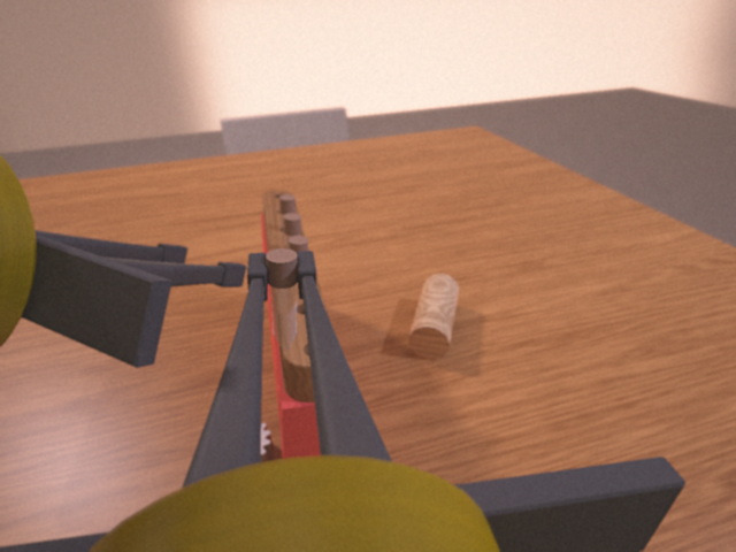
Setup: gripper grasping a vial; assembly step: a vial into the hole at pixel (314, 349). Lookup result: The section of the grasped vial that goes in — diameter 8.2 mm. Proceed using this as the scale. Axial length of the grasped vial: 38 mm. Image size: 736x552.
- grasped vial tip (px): (285, 348)
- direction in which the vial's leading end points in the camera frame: [-0.05, 0.86, 0.50]
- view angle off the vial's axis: 51°
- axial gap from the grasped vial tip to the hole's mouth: 14.2 mm
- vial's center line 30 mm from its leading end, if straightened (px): (284, 277)
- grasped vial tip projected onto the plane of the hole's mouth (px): (286, 378)

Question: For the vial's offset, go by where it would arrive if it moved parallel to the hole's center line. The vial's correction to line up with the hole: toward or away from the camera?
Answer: Away

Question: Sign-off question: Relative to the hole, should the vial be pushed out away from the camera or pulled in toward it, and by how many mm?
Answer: Out away from the camera, 16.6 mm

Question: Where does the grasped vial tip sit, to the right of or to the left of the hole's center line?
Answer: left

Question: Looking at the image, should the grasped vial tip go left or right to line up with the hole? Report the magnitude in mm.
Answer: right, 11.0 mm

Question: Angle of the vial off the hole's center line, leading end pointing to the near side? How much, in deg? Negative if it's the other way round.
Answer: 0
